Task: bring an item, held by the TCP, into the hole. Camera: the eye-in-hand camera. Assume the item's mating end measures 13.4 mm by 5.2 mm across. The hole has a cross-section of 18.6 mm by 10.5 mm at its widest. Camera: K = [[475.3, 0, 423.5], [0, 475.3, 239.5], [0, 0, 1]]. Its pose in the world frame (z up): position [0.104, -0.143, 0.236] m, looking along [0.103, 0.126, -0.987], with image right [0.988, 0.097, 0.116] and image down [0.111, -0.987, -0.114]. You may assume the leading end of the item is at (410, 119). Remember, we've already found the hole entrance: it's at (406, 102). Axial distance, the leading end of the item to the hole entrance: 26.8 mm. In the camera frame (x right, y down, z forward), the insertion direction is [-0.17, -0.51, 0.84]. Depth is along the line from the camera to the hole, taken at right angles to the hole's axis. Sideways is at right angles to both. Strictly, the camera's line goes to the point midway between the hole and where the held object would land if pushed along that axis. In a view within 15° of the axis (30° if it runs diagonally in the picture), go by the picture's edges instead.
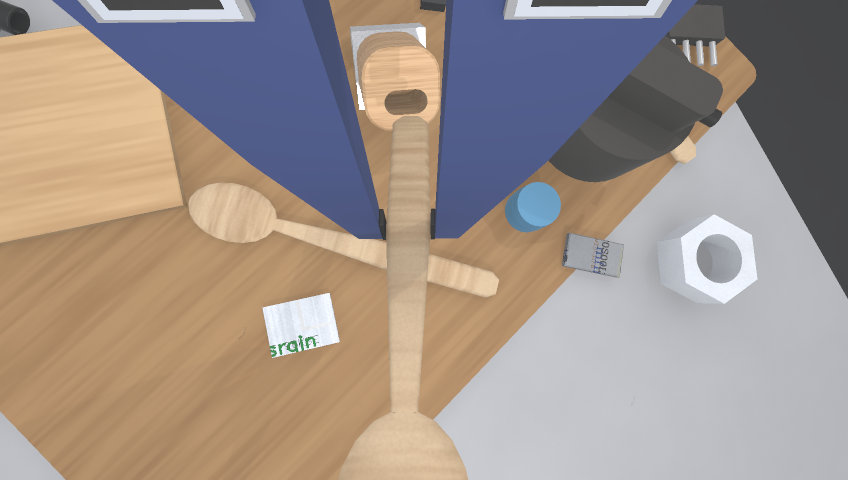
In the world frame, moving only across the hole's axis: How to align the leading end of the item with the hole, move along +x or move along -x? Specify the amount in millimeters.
+x, 2.1 mm
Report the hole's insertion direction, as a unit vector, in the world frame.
[-0.14, 0.59, -0.79]
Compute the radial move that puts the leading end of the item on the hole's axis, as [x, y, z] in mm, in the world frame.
[2.1, -0.1, -0.5]
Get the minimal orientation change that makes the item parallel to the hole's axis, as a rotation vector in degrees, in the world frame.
[-18, 4, 6]
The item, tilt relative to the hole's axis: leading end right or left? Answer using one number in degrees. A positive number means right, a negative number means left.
15
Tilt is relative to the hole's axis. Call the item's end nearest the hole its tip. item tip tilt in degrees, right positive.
15
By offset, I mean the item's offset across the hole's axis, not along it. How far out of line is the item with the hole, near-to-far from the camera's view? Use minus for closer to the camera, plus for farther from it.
-1.5 mm
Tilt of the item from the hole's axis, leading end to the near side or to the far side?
near side
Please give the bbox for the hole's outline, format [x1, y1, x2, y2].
[384, 89, 427, 115]
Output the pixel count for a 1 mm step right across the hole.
2.3
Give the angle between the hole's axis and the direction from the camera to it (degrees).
17°
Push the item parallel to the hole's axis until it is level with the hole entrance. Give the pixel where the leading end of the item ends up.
(401, 100)
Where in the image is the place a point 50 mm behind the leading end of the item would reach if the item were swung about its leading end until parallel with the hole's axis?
(435, 171)
